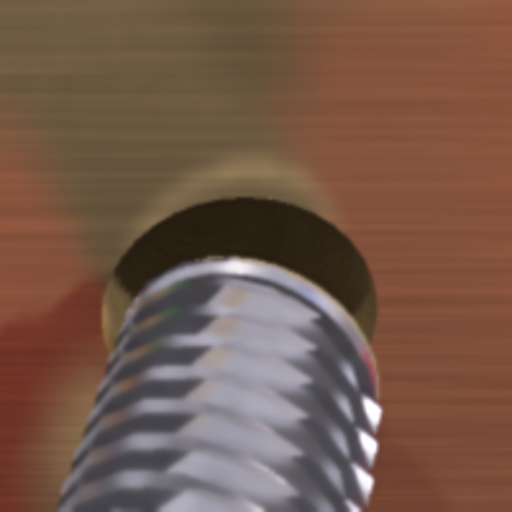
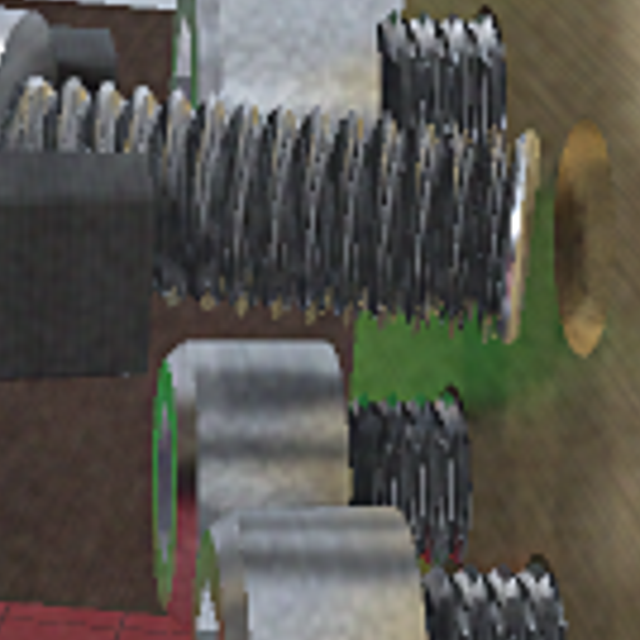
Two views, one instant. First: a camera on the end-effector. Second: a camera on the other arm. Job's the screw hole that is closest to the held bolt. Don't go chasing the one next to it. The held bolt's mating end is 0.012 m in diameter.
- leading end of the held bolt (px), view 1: (248, 363)
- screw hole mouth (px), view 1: (239, 315)
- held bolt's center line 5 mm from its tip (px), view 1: (229, 444)
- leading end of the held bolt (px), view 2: (527, 237)
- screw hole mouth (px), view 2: (582, 236)
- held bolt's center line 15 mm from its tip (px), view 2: (253, 207)
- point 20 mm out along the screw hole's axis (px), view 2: (215, 231)
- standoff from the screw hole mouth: 3.1 mm
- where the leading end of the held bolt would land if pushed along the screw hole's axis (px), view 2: (582, 238)
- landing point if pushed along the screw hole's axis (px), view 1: (239, 317)

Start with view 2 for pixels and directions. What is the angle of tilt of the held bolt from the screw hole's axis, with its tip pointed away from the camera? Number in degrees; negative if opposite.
-16

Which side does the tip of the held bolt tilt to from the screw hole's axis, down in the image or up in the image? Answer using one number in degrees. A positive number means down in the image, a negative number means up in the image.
6

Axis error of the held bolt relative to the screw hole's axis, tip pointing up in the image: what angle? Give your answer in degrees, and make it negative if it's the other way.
-6

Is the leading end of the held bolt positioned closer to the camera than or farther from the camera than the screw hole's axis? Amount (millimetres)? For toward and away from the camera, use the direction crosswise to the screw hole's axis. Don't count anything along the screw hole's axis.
0.0 mm

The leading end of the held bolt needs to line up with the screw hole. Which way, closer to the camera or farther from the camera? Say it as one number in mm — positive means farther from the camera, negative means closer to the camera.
0.0

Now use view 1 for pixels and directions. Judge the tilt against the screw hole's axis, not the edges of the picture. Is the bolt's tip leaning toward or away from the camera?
It's leaning away from the camera.

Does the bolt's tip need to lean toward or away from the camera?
It needs to lean toward the camera.
